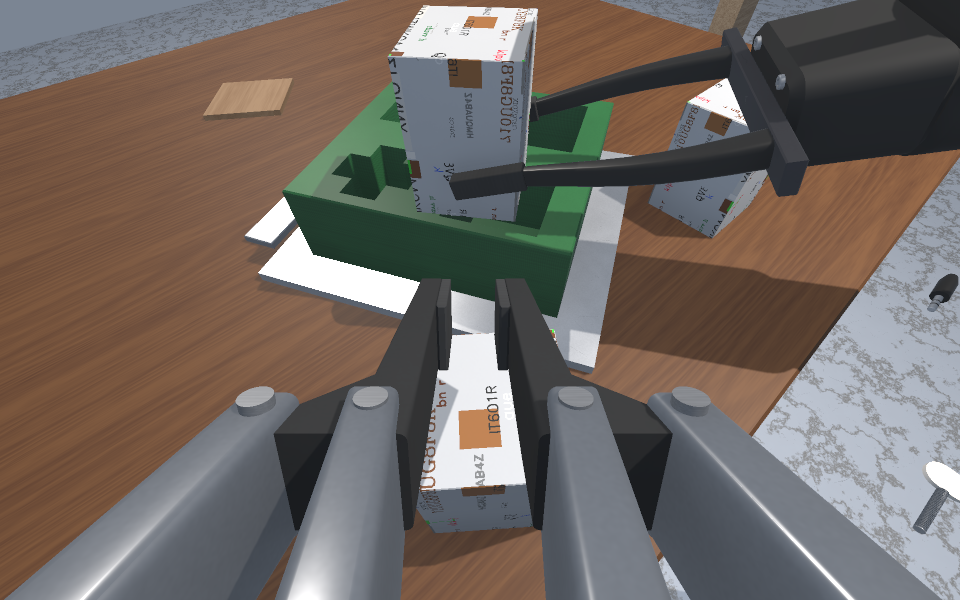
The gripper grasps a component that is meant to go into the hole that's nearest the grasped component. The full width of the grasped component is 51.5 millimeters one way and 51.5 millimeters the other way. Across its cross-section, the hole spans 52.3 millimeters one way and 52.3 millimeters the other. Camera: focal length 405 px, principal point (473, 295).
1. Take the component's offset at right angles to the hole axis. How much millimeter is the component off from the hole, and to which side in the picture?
15 mm to the left

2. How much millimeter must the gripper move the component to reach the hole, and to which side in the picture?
15 mm to the right

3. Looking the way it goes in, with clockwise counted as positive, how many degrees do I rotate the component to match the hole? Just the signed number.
+8.8

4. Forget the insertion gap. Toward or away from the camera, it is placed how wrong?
Too far away from the camera

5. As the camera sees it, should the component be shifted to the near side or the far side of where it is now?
the near side

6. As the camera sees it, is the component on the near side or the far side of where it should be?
the far side
